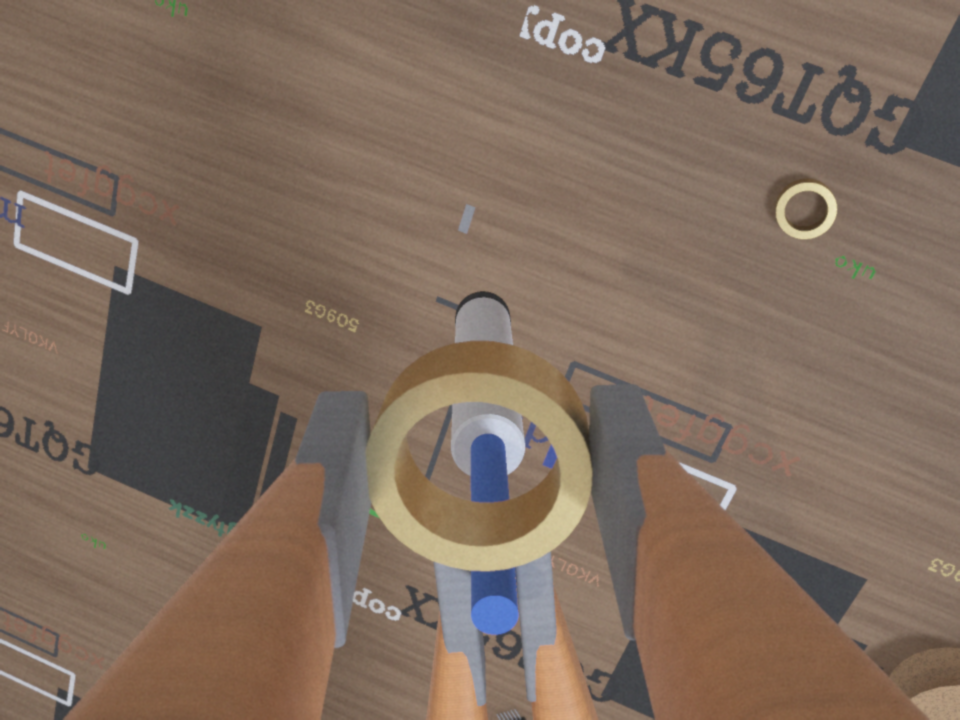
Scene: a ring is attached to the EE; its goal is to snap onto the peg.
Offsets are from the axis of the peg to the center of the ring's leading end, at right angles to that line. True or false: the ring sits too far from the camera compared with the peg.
False
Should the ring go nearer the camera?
No
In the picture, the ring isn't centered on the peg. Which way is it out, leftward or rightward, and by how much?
Leftward, 1 mm
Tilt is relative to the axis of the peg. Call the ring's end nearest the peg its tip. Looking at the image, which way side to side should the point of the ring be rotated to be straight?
Left
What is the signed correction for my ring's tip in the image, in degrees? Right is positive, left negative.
-5°
